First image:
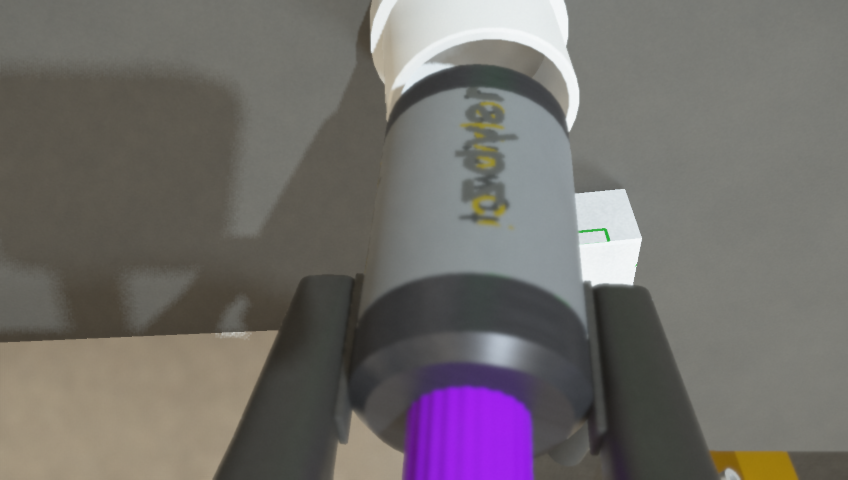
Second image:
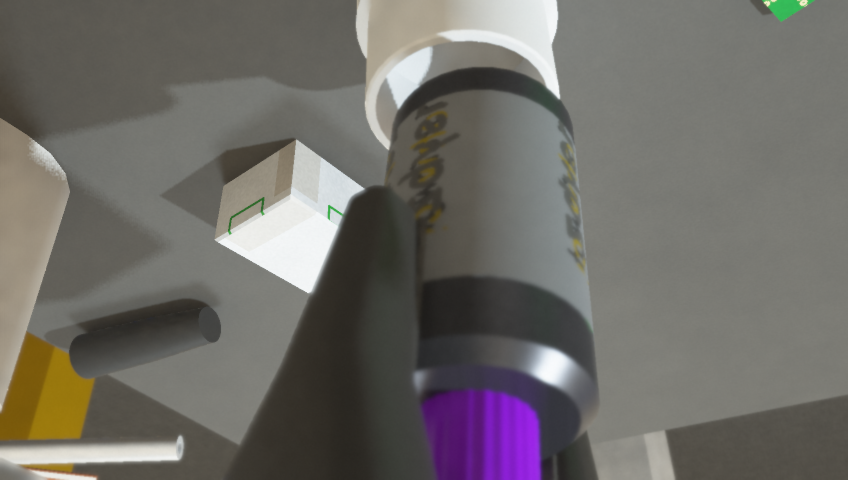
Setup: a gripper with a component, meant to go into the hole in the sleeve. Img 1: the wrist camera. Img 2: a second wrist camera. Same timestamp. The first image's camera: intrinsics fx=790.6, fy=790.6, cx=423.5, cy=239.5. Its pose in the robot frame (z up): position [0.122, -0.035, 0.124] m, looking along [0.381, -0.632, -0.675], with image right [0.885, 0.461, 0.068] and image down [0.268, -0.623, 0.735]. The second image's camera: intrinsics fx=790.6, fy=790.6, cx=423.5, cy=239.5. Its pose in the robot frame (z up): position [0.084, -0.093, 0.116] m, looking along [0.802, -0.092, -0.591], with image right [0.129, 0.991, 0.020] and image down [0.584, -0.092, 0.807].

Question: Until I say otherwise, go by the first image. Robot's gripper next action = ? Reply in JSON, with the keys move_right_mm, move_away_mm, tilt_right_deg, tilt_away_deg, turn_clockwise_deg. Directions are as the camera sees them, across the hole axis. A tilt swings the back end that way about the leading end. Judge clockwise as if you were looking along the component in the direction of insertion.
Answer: {"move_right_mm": 1.4, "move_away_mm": 4.6, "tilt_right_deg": 7, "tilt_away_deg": 1, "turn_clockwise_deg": 0}
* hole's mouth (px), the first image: (483, 113)
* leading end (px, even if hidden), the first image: (476, 130)
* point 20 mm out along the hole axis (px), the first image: (500, 203)
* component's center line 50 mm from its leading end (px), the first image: (467, 449)
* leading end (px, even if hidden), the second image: (481, 133)
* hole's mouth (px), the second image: (462, 109)
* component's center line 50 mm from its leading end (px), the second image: (475, 451)
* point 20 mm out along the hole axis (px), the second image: (469, 210)
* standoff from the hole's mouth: 9 mm
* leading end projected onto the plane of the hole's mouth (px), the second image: (477, 88)
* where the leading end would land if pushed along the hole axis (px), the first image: (469, 91)
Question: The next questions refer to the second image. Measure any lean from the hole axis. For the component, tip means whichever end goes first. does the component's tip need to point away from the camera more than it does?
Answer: no
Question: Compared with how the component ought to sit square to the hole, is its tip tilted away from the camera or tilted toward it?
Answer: Away from the camera
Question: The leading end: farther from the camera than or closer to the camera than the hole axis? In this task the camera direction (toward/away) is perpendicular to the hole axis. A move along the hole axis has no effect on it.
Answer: closer
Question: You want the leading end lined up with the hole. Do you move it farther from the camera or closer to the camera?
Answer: farther
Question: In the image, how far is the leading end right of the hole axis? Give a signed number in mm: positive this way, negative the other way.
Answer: 3
